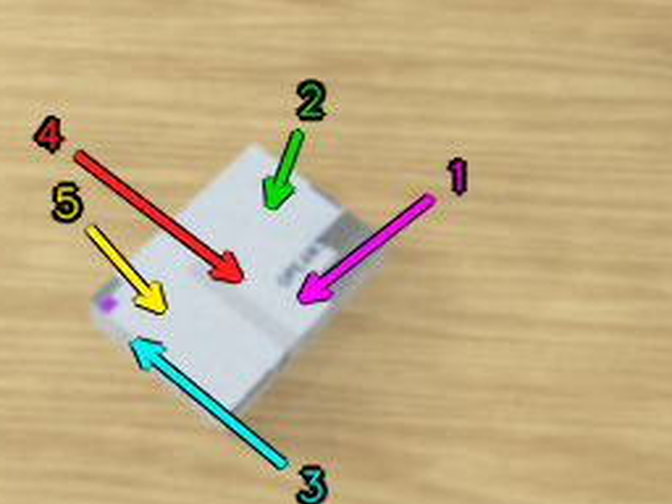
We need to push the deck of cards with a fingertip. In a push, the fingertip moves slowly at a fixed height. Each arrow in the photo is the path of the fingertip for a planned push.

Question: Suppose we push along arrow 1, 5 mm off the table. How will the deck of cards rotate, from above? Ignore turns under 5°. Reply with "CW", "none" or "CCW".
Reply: CW
